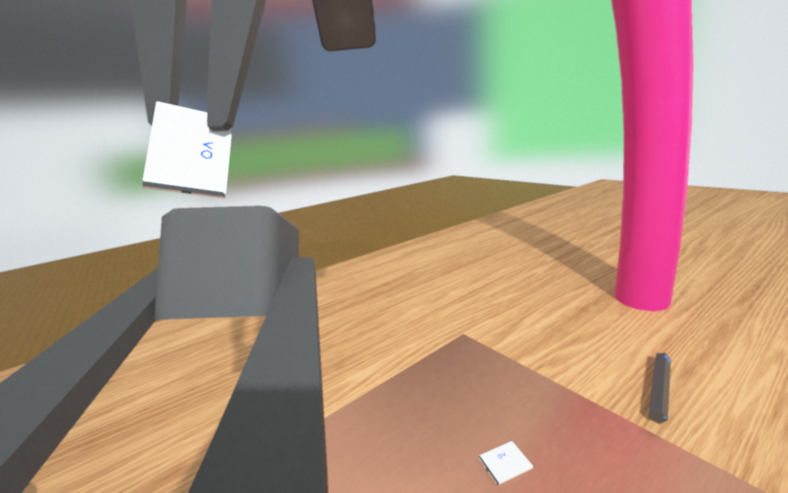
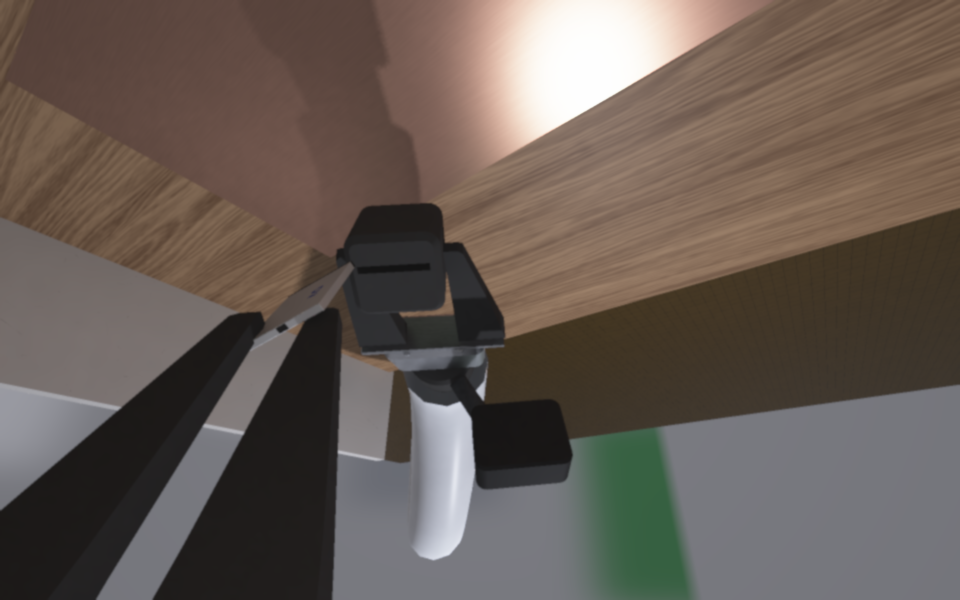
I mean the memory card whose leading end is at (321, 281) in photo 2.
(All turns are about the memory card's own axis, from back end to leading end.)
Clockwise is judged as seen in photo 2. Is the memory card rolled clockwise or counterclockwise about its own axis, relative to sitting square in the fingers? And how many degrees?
26.6 deg counterclockwise
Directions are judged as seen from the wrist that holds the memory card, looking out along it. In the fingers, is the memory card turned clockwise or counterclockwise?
Counterclockwise
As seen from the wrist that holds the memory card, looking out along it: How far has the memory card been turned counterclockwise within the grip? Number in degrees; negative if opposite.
+26.6
